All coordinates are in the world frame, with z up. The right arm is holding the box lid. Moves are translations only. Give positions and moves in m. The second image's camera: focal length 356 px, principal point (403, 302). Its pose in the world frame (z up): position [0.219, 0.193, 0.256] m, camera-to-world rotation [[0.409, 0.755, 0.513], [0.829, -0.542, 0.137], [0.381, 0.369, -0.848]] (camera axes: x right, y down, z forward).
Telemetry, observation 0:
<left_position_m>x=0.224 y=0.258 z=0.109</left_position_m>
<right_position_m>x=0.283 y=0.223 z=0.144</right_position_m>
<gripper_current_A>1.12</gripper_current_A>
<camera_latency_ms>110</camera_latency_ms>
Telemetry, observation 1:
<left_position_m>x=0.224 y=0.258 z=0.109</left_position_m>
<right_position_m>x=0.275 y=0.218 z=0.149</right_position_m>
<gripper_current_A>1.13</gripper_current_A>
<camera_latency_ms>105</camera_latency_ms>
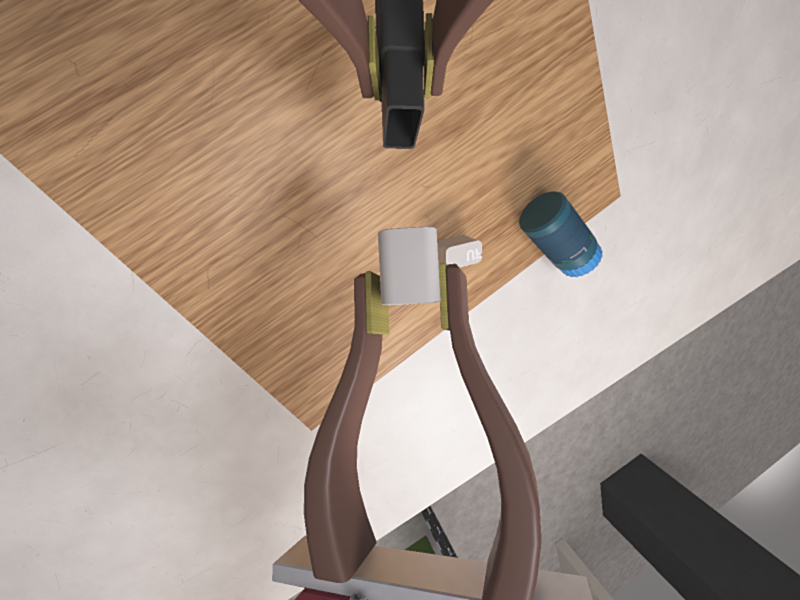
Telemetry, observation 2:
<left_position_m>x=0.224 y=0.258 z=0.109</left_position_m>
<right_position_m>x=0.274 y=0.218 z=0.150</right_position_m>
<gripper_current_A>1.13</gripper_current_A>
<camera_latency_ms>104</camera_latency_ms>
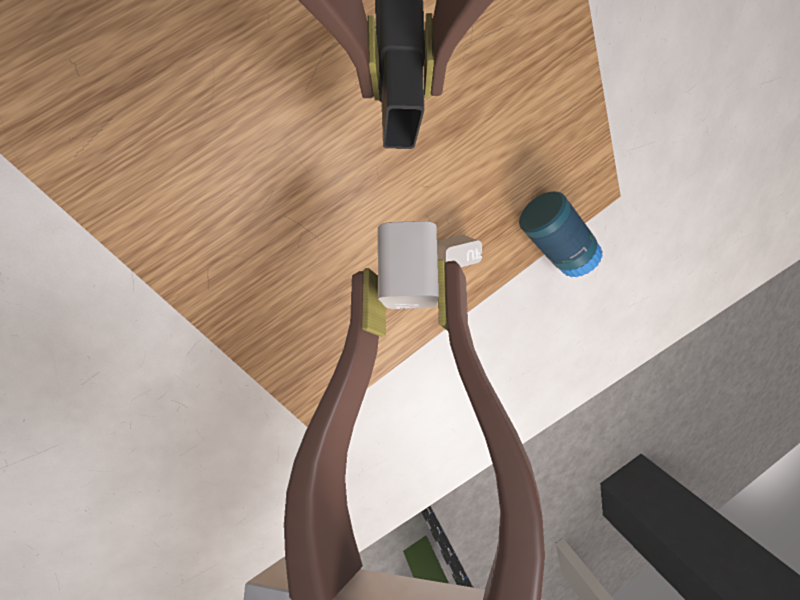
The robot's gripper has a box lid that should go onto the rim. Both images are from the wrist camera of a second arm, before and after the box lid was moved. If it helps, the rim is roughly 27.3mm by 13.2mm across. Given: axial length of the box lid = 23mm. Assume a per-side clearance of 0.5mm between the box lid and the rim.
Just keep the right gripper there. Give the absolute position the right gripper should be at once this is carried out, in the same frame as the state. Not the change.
x=0.274 y=0.218 z=0.150
